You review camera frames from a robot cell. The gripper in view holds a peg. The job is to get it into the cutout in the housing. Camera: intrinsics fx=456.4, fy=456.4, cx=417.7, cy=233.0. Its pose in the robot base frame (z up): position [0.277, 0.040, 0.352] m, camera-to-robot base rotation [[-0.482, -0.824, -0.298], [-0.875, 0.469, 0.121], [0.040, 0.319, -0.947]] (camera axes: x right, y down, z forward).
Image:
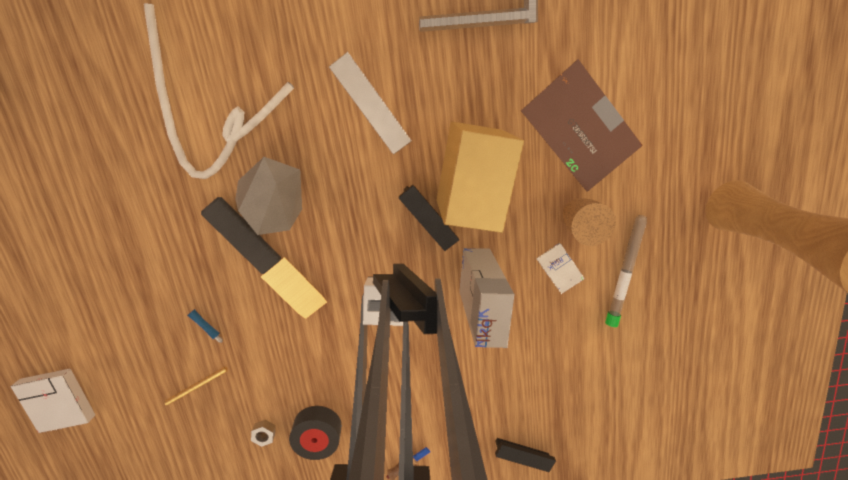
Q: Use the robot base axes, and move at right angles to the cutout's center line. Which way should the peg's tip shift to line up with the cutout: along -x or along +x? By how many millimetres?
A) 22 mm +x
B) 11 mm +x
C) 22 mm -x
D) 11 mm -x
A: D
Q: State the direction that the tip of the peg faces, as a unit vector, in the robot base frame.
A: [-0.03, 0.28, -0.96]
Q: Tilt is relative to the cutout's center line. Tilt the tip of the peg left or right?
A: Right
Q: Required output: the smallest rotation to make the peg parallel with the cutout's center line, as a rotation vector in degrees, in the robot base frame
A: [-11, 10, 3]
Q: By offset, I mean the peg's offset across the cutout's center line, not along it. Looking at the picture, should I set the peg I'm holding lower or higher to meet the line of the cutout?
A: lower
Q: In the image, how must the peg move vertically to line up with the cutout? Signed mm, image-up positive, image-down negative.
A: -14 mm
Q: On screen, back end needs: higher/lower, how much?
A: Higher, 3°
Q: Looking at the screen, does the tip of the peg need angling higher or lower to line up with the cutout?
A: Lower
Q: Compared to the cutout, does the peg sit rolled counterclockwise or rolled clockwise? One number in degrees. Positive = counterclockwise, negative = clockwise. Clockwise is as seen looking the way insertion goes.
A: -1
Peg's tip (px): (387, 278)
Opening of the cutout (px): (383, 305)
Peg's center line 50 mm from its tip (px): (414, 309)
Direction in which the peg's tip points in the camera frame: [-0.27, -0.15, 0.95]
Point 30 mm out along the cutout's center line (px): (379, 323)
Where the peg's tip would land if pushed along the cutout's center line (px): (388, 277)
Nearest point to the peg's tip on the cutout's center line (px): (383, 306)
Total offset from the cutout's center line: 15 mm
